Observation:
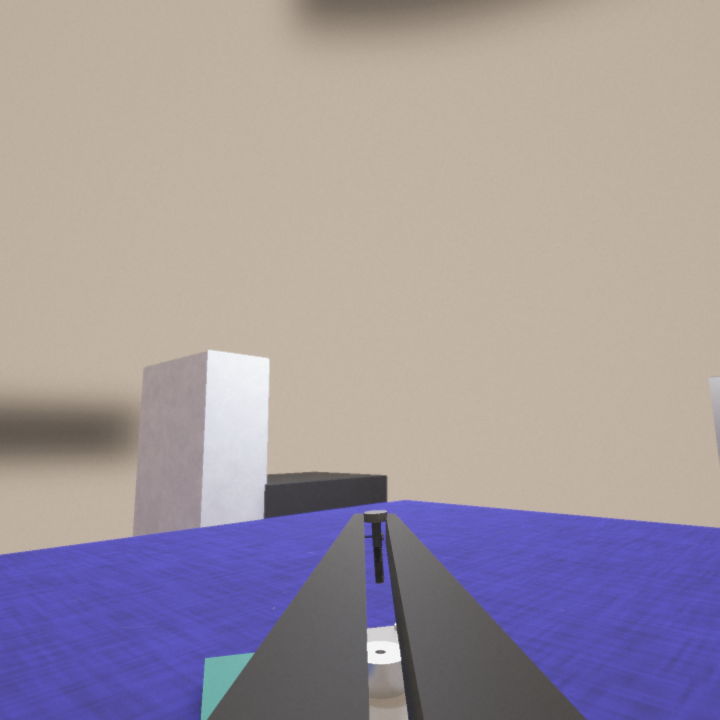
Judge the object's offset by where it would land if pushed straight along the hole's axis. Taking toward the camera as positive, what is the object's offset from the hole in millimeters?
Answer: 3.6 mm
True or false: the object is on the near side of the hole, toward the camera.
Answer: True
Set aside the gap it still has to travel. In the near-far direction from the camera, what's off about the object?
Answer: It's too near the camera.
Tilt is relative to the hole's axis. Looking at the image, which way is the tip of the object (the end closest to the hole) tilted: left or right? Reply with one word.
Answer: right
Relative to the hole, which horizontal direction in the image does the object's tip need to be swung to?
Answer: Left
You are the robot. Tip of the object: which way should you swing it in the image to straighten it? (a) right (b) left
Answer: b
